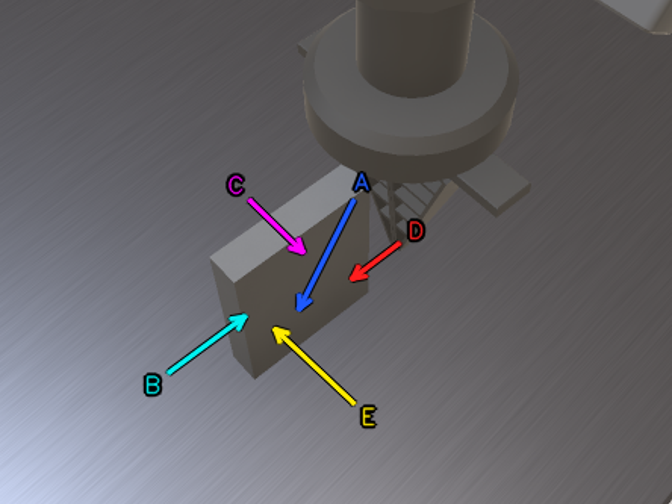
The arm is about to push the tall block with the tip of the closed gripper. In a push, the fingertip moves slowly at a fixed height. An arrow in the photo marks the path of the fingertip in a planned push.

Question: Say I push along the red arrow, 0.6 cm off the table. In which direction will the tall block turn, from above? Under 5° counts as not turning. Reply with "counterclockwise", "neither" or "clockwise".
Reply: neither
